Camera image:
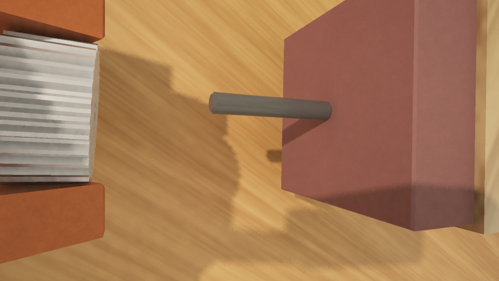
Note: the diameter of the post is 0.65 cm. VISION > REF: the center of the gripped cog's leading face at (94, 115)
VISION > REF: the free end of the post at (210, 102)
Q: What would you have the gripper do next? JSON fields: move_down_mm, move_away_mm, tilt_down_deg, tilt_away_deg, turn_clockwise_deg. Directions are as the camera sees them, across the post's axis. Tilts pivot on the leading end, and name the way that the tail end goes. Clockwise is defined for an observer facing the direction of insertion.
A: {"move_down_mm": -5.2, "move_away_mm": 2.4, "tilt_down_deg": 2, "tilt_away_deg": 2, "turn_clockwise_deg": 0}
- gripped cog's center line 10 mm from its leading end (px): (47, 111)
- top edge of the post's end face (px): (211, 94)
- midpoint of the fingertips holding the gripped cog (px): (89, 113)
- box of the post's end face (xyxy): [208, 94, 213, 110]
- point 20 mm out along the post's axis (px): (138, 97)
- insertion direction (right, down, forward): [0.93, 0.02, 0.37]
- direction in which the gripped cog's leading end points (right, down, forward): [0.91, 0.05, 0.41]
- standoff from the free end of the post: 30.2 mm
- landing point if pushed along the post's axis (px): (212, 120)
